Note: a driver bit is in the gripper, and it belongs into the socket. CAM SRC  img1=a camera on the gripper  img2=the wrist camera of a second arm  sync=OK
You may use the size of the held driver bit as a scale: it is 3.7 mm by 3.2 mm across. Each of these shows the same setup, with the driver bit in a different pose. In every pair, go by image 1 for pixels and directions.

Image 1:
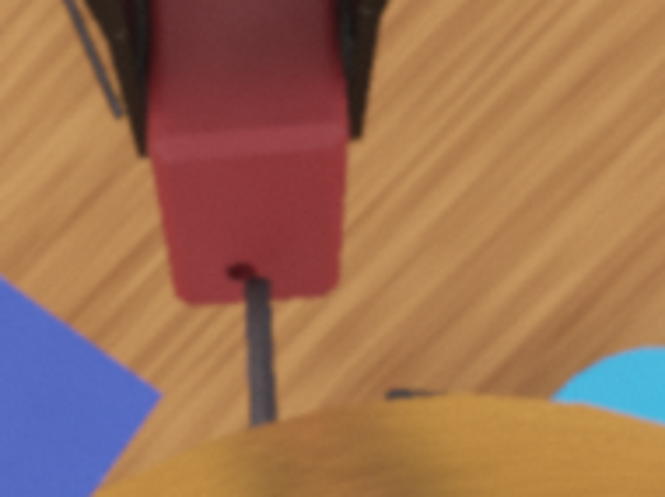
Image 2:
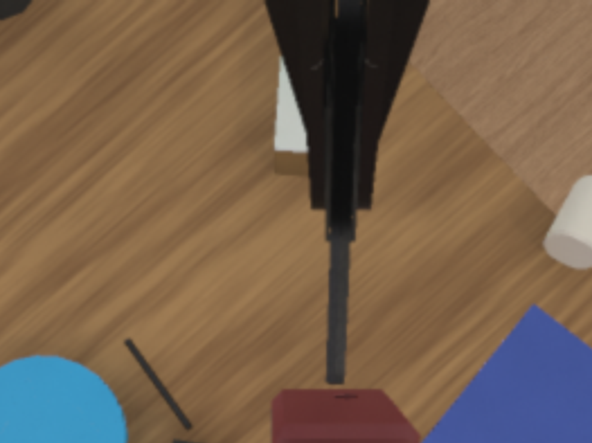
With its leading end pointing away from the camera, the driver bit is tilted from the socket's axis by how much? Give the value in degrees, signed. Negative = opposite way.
0
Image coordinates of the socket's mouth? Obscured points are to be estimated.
(240,273)

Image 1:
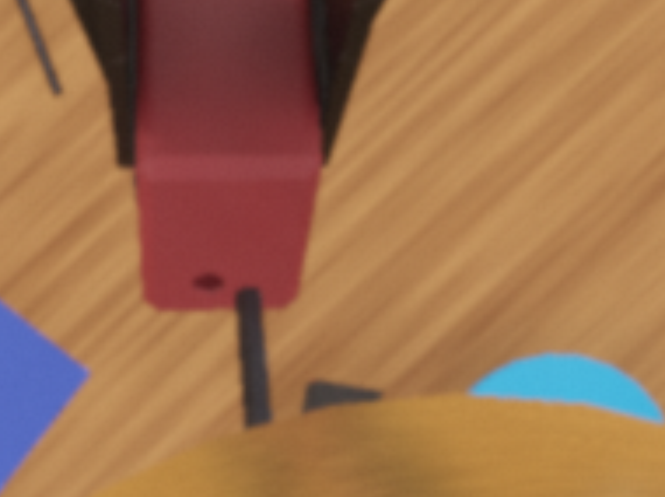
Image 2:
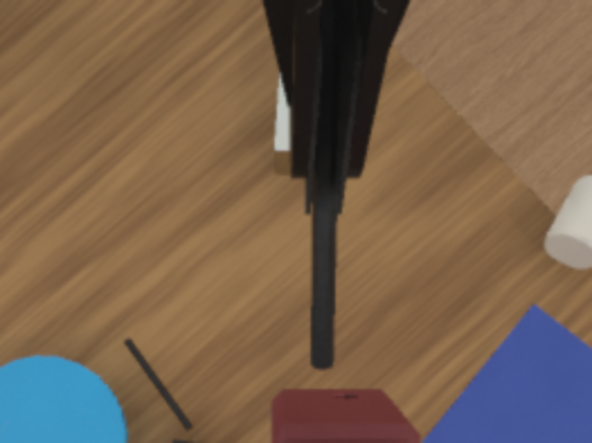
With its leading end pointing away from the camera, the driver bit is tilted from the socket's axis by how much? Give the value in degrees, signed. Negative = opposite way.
6
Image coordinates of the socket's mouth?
(208,283)
